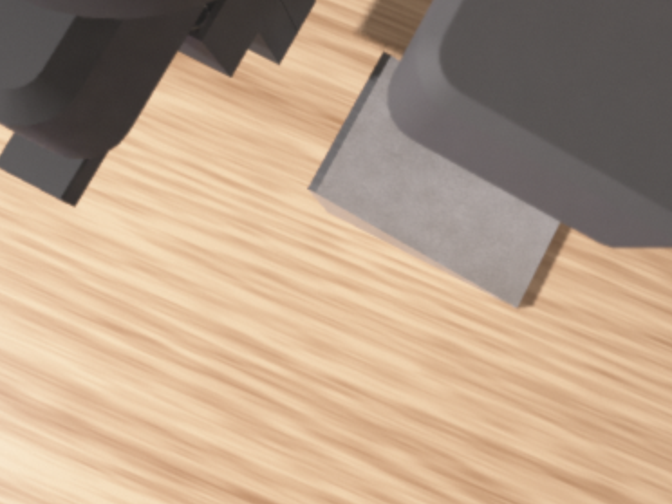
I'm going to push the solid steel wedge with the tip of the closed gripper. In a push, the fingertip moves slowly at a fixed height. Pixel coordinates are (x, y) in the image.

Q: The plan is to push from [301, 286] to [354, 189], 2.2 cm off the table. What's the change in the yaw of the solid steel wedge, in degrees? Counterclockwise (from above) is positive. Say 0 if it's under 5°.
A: -11

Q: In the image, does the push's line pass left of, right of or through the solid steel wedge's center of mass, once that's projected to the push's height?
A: Left of it
